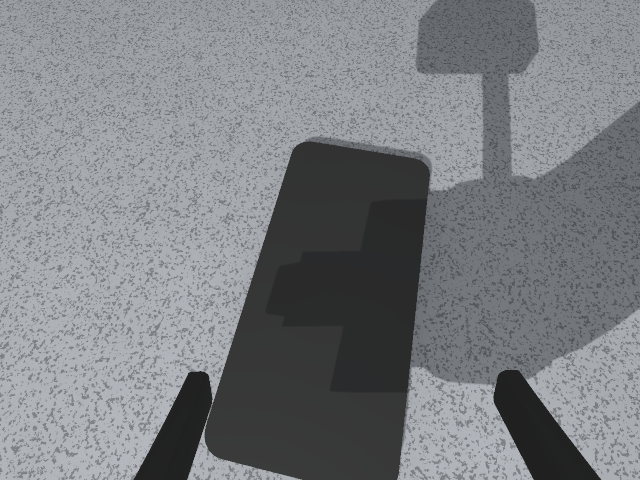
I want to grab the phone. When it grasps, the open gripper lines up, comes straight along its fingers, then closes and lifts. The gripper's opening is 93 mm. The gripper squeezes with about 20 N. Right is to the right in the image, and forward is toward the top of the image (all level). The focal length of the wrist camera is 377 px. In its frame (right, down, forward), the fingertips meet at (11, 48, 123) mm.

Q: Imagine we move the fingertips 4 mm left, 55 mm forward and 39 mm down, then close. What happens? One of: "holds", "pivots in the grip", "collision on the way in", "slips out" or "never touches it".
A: holds
